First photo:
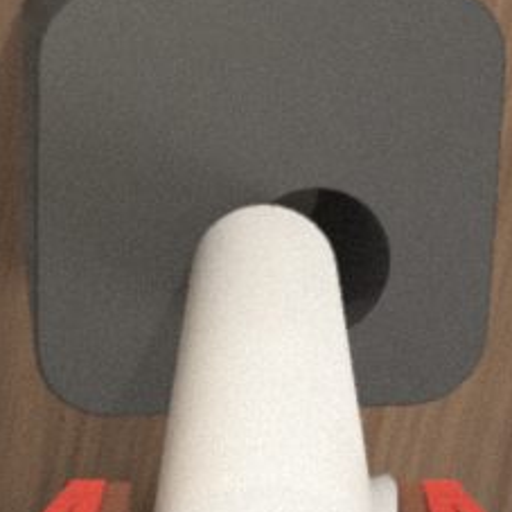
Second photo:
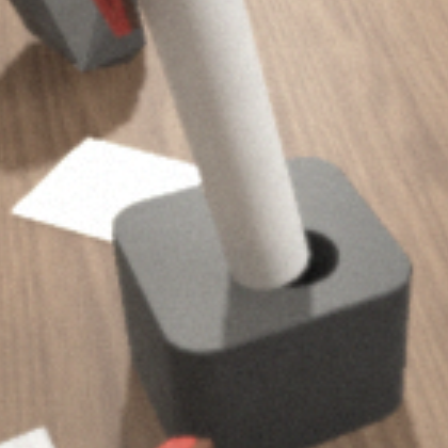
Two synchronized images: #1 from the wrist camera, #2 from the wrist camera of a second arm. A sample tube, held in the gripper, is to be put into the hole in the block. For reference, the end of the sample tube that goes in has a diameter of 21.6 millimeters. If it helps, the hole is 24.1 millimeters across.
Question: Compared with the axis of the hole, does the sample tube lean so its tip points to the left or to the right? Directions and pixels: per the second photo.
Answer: right
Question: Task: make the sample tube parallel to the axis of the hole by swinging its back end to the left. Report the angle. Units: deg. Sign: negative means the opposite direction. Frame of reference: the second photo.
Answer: -10
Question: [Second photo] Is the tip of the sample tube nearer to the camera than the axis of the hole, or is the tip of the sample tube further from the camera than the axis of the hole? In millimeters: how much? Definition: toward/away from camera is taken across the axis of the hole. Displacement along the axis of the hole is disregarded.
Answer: nearer, 3.6 mm
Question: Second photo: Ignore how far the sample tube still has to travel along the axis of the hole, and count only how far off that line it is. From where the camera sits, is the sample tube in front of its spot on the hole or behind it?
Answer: in front
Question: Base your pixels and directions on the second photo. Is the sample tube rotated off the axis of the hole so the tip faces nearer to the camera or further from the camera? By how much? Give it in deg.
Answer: further, 4°
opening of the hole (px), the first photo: (313, 264)
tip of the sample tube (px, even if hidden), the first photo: (263, 273)
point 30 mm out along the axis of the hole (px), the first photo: (361, 329)
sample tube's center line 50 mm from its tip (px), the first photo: (263, 400)
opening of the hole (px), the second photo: (296, 257)
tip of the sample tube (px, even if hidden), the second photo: (269, 261)
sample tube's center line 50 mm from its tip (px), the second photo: (228, 122)
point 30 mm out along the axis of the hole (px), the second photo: (294, 171)
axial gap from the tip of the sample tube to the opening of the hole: 1.9 mm
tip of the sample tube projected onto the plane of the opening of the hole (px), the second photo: (269, 267)
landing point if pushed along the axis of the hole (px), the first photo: (261, 269)
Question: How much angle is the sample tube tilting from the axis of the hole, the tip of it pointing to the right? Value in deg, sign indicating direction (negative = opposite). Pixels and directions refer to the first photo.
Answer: 10
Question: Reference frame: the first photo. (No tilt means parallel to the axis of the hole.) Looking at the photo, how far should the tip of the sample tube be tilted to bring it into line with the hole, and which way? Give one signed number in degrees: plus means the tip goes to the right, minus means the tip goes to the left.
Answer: -10°
